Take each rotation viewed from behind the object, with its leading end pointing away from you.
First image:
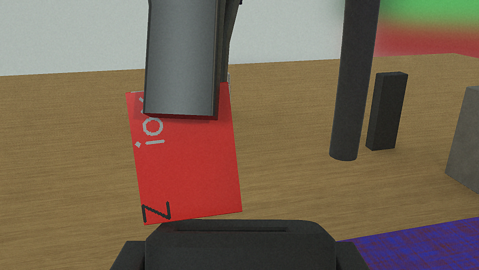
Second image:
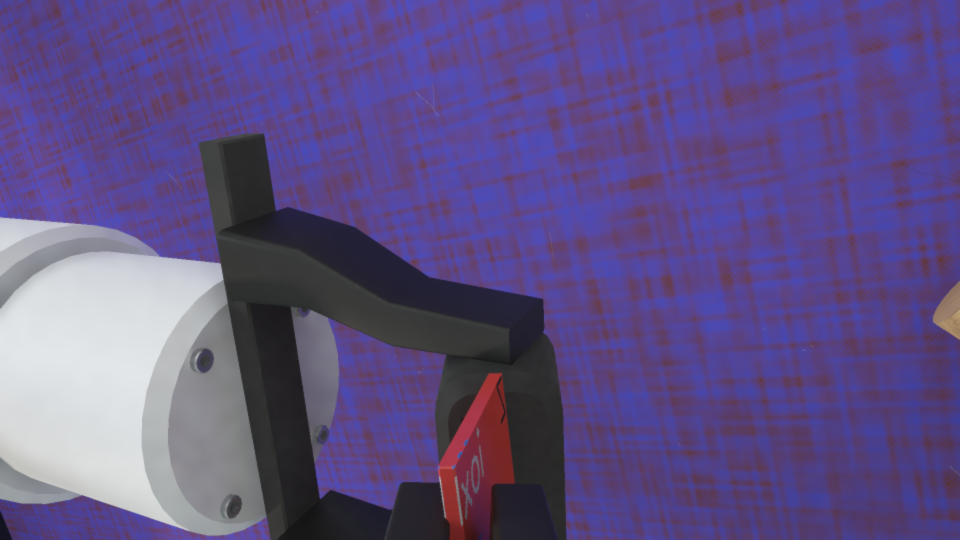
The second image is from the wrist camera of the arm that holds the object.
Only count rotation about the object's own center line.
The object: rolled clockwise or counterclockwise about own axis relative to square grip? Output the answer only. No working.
counterclockwise
